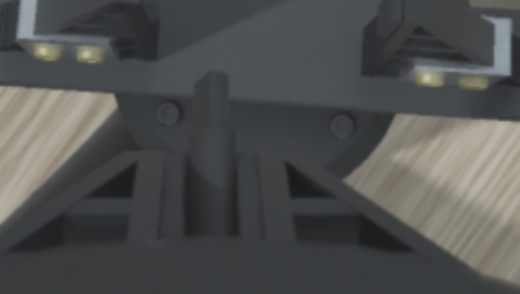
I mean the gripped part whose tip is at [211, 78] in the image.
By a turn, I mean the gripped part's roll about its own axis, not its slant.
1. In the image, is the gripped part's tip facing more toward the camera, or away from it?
Away
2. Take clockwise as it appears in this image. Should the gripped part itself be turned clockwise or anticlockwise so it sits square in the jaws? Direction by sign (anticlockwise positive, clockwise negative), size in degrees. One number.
+26.7
